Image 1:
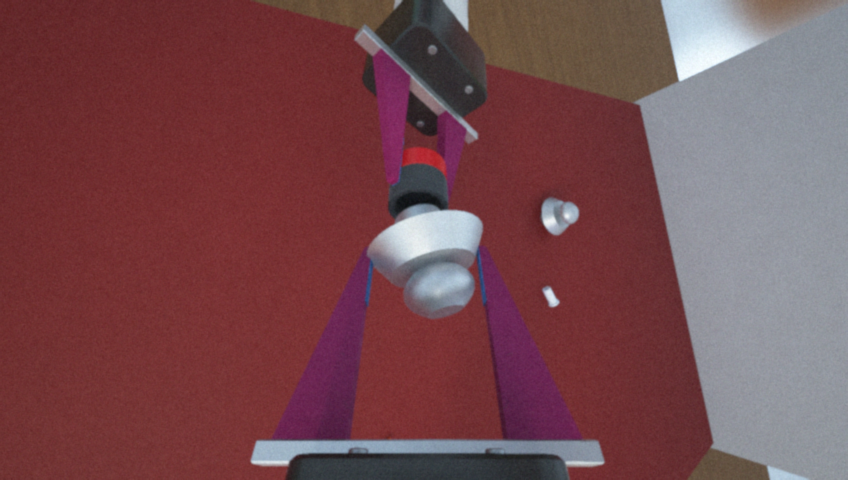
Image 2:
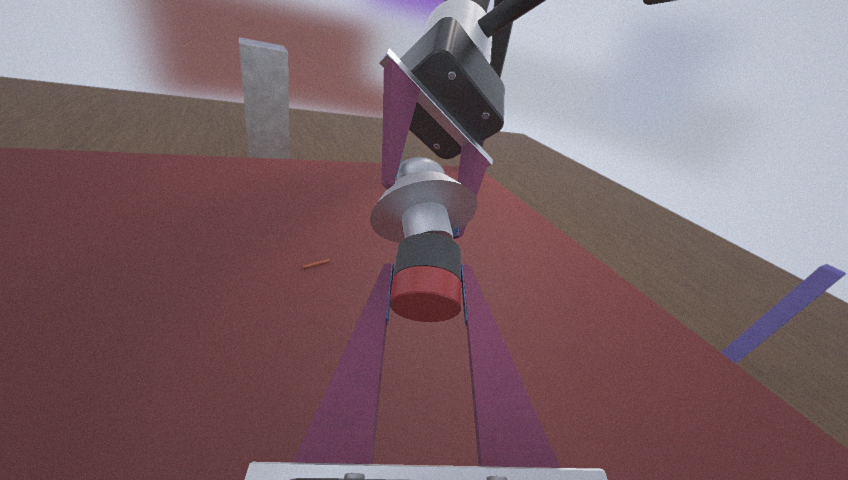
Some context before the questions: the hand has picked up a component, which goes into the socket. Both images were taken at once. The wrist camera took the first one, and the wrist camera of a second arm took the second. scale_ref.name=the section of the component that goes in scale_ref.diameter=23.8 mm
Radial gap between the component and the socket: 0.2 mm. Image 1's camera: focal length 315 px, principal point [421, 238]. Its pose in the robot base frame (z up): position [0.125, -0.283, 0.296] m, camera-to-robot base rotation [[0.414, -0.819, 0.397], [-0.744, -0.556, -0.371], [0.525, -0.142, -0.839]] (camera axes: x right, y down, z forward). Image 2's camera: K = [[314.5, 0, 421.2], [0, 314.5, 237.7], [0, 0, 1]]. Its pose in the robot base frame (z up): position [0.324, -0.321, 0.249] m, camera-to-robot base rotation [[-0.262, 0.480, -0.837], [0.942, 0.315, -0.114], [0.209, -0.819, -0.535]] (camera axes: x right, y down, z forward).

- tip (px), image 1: [417, 218]
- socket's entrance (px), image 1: [418, 209]
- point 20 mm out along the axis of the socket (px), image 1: [417, 242]
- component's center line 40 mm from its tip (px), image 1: [440, 293]
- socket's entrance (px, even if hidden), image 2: [429, 251]
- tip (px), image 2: [430, 242]
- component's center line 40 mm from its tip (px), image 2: [416, 180]
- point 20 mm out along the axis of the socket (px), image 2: [431, 220]
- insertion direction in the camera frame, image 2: [-0.07, 0.80, -0.59]
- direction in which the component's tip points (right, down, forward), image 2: [0.17, 0.85, -0.49]
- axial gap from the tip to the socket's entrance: 5.6 mm
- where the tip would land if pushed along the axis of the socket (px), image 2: [429, 252]
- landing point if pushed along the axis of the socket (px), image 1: [417, 209]

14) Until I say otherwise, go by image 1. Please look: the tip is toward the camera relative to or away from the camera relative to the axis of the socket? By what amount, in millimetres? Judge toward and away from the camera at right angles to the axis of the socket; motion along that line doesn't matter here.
toward, 0.1 mm

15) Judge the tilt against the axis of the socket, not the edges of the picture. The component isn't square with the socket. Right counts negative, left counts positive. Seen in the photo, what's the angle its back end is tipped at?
-14°

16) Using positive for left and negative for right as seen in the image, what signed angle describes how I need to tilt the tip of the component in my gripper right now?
-14°

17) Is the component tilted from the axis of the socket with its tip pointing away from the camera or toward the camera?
toward

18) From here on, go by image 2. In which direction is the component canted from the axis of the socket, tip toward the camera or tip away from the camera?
away

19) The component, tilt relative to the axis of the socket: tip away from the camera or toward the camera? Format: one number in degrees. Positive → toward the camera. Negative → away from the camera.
-6

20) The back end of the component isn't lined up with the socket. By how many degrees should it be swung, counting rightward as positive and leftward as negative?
+14°

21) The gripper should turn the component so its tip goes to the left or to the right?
So the tip goes to the left.
